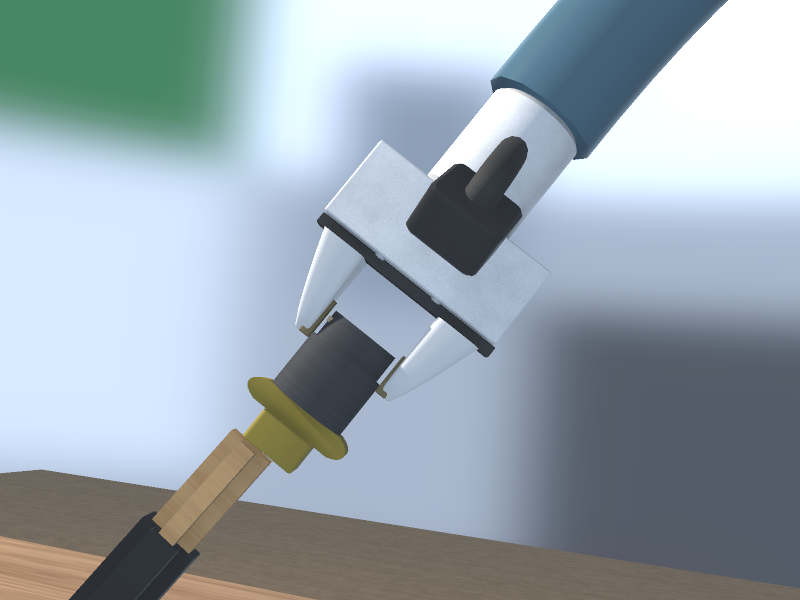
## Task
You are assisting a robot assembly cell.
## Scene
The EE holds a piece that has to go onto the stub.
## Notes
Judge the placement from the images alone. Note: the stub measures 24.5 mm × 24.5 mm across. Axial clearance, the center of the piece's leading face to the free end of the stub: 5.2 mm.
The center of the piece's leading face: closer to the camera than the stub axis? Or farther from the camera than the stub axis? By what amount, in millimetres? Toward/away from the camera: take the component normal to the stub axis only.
Unclear from this view: somewhere between 16.0 mm closer and 5.0 mm closer. A closer look or another angle would help.
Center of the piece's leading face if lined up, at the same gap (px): [259, 437]
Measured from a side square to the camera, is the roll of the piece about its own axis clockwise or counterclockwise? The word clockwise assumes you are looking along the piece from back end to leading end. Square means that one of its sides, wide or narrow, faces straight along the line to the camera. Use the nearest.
Clockwise
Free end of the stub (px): [252, 445]
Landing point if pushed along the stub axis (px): [263, 460]
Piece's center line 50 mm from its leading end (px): [335, 371]
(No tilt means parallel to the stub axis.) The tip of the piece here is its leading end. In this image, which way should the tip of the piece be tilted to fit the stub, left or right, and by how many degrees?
Left, 3 degrees
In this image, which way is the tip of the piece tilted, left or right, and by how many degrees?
Right, 3 degrees
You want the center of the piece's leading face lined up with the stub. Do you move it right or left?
Left
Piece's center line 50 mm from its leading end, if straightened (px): [339, 374]
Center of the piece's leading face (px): [270, 452]
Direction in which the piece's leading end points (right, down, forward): [-0.63, 0.78, -0.06]
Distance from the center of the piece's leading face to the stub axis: 13.1 mm
